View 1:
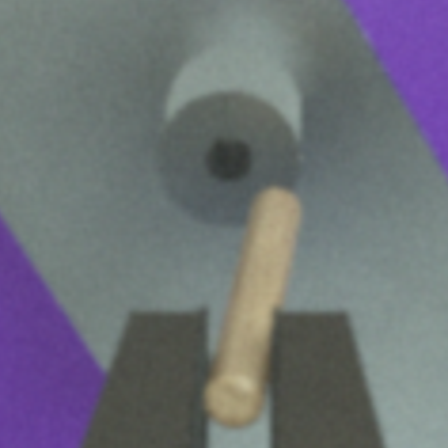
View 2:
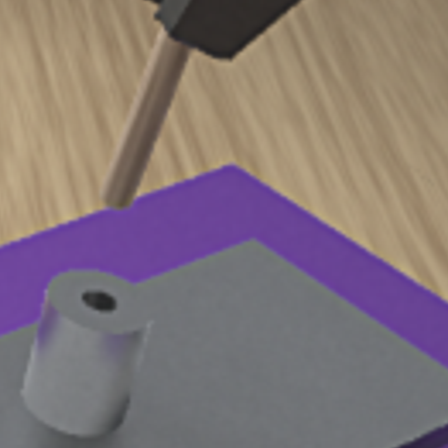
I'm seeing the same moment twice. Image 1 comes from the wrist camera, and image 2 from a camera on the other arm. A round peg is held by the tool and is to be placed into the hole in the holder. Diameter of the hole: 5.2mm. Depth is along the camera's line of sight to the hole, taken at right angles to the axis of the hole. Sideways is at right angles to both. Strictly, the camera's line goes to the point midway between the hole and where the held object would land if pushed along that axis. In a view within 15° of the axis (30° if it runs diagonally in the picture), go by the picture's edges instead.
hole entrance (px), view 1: (228, 159)
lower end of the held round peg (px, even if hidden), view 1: (276, 208)
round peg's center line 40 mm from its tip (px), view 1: (232, 405)
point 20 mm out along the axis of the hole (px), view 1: (221, 223)
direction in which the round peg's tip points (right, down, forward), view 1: [0.08, -0.37, 0.93]
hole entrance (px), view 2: (100, 301)
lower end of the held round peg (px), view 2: (114, 202)
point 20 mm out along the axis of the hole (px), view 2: (129, 186)
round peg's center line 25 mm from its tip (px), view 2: (167, 61)
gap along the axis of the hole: 14 mm
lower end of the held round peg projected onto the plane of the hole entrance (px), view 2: (94, 279)
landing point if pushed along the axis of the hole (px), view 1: (278, 165)
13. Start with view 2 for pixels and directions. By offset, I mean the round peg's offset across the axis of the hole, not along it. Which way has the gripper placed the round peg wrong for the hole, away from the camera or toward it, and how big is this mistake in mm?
Away from the camera, 5 mm.
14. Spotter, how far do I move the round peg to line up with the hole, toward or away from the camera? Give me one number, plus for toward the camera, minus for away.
+5 mm
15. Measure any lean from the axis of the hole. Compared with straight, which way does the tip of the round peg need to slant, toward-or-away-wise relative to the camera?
Toward the camera
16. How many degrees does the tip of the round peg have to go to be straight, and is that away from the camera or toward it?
2.6°, toward the camera
